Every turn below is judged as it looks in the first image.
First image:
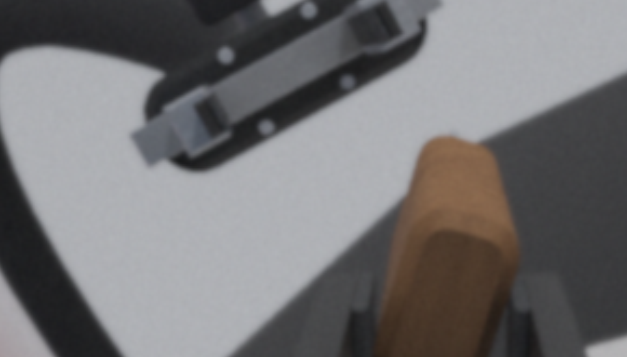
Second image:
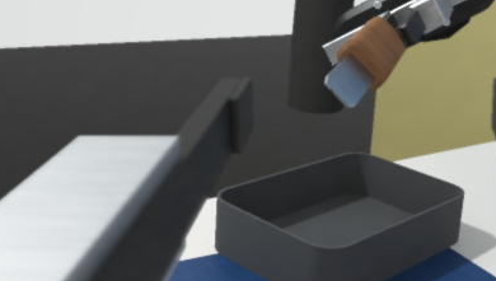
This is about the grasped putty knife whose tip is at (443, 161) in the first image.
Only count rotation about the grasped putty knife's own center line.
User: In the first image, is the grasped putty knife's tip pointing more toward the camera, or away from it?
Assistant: Away

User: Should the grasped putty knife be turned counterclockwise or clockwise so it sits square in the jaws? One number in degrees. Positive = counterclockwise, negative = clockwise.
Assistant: 17

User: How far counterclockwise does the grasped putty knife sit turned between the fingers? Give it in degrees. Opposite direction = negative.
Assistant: -17
